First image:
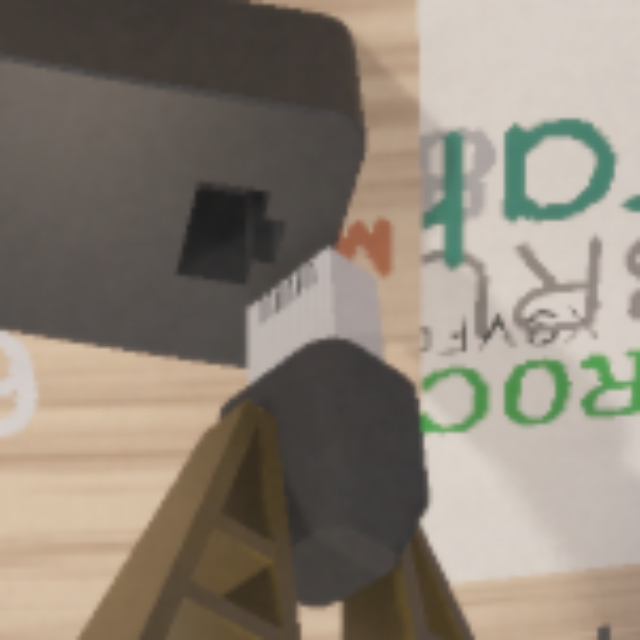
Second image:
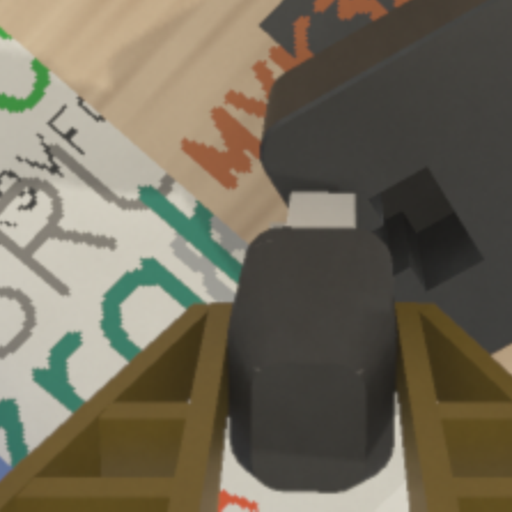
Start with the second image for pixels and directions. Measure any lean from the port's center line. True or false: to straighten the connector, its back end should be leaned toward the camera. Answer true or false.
false
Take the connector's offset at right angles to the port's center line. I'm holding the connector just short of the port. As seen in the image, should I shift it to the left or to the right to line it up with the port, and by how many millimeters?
To the right, 10.9 mm
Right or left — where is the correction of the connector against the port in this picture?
Right
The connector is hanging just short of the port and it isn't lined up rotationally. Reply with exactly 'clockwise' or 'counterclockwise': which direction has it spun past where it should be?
clockwise
